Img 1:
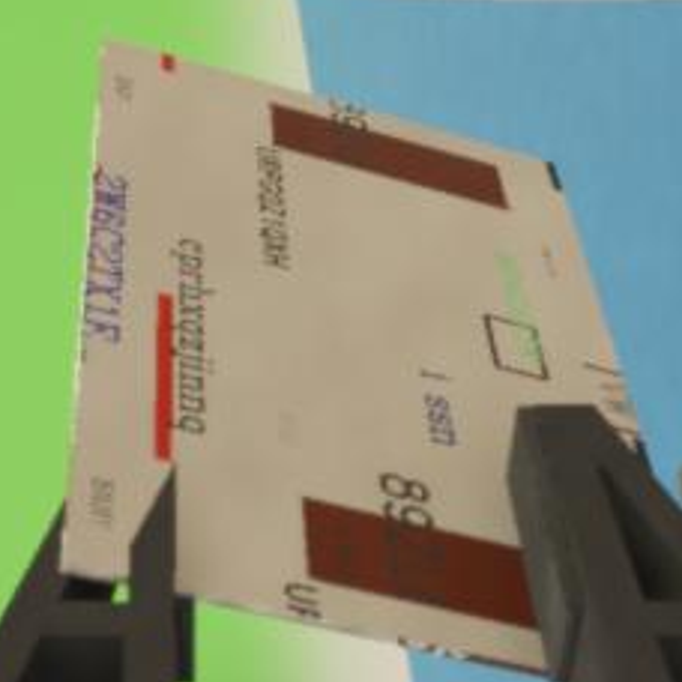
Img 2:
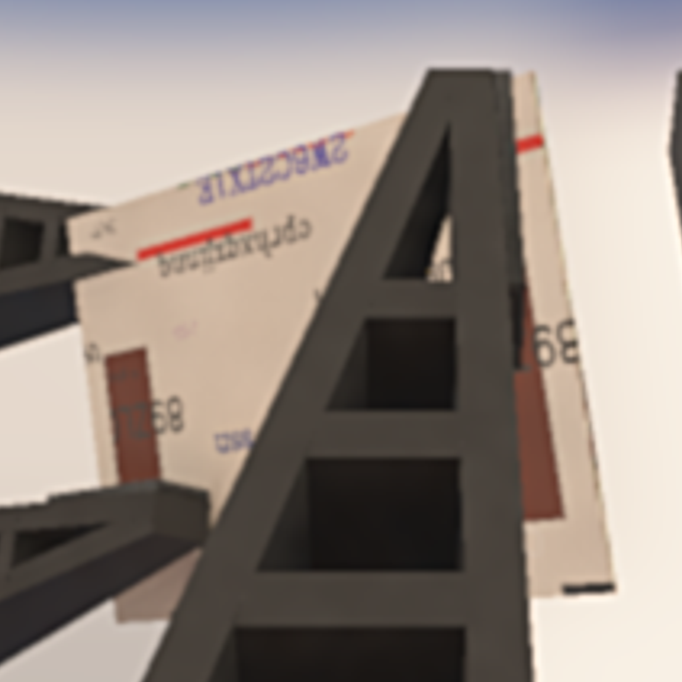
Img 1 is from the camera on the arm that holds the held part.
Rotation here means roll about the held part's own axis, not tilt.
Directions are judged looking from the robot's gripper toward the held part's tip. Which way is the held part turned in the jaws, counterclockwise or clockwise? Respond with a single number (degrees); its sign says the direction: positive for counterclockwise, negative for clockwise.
-17
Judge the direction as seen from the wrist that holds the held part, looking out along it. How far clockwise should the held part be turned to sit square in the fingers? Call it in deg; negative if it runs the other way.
-17
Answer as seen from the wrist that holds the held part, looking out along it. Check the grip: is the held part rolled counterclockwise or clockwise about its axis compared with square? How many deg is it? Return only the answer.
clockwise, 17°
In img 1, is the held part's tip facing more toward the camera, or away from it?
away
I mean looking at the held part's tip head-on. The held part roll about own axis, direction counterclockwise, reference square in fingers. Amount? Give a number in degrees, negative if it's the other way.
17
